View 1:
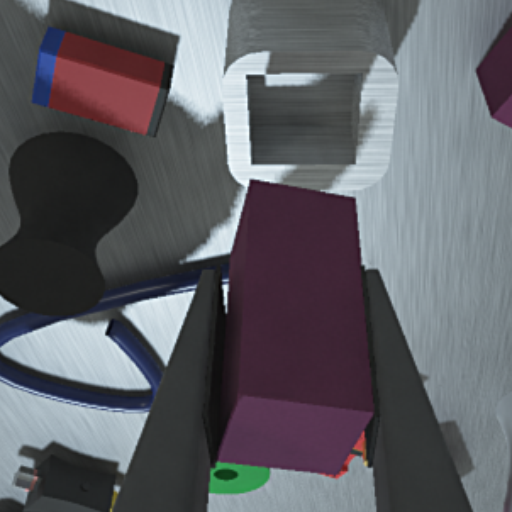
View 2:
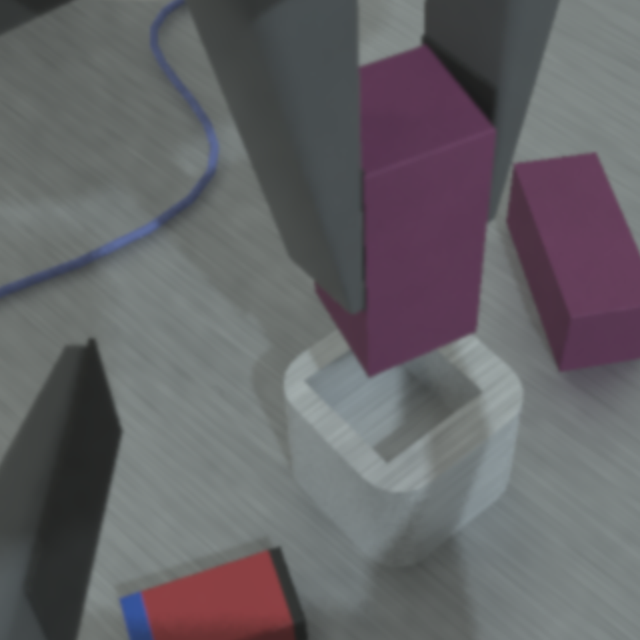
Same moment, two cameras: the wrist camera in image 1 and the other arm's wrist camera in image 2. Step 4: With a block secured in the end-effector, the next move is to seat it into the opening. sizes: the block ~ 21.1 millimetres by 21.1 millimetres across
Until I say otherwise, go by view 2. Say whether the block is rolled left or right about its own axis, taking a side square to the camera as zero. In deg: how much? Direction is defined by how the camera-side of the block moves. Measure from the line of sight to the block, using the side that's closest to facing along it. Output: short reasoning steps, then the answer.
Across its tip, its midline runs from (341, 335) to (447, 291)
Square to the camera, that would run from (335, 312) to (454, 313)
So it's rolled about 28° right
Answer: Right, 28 degrees
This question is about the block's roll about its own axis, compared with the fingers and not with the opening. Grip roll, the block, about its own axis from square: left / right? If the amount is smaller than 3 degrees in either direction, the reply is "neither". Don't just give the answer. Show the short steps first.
Across its tip, its midline runs from (341, 335) to (447, 291)
Square in the fingers, that would run from (349, 344) to (439, 282)
So it's rolled about 14° left
Answer: Left
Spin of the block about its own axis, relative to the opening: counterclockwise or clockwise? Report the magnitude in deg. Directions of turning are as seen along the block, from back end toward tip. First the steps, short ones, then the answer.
Across its tip, its midline runs from (341, 335) to (447, 291)
Matched to the opening, that would run from (349, 344) to (439, 282)
So it's rolled about 14° clockwise
Answer: Clockwise, 14 degrees
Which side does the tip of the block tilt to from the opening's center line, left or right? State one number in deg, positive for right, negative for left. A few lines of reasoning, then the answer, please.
Tip at (395, 312)
30 mm back along its center line: (395, 195)
If it were straight, that would be at (397, 194)
The difference has a component of 2.1 px left
At about 6.41 px/mm, that's 2.1 / 6.41 = 0.3 mm
Its back end leans asin(0.3 / 30) = 1° that way, so its tip points right
Answer: 1
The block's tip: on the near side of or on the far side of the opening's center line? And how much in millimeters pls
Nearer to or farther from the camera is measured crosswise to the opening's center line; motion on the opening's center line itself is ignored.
Near side, 5.1 mm
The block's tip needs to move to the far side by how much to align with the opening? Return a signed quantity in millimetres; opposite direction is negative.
5.1
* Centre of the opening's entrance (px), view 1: (303, 121)
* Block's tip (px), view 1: (290, 225)
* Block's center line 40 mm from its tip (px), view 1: (291, 392)
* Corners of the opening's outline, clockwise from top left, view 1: (245, 74), (363, 73), (355, 164), (250, 165)
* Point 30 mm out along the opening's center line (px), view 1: (307, 211)
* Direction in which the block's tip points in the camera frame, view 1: [0.00, -0.72, 0.69]
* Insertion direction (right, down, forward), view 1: [-0.01, -0.72, 0.69]
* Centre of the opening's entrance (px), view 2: (393, 386)
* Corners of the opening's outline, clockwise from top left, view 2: (303, 380), (398, 315), (483, 391), (387, 463)
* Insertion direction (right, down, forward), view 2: [-0.04, 0.61, 0.79]
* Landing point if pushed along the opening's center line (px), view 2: (392, 407)
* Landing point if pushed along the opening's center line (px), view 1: (288, 135)
